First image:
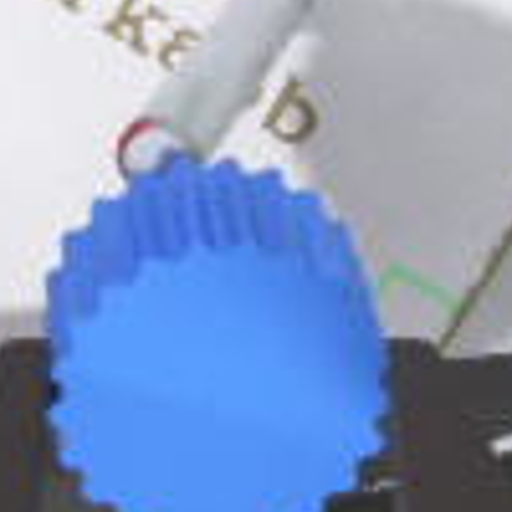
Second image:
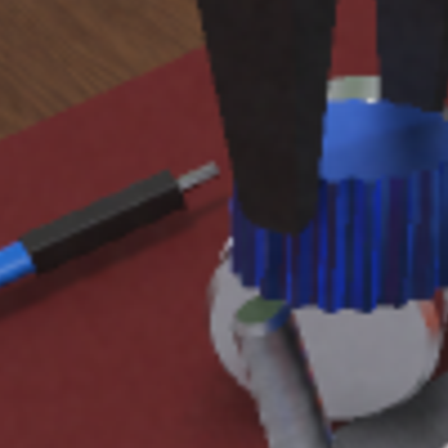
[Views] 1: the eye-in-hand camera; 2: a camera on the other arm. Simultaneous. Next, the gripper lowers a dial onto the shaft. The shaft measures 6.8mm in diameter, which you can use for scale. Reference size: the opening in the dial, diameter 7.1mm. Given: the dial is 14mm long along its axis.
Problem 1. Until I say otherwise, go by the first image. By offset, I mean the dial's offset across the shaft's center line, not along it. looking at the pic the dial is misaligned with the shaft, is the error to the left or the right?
to the right
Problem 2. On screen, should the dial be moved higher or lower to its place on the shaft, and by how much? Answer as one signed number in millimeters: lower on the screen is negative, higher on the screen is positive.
+9.6 mm
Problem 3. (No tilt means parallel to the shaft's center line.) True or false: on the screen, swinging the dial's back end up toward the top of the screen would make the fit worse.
False
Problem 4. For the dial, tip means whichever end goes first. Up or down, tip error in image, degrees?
Up 7°
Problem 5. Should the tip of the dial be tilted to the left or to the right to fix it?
The tip should be tilted to the right.
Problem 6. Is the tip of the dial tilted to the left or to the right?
The tip is tilted to the left.
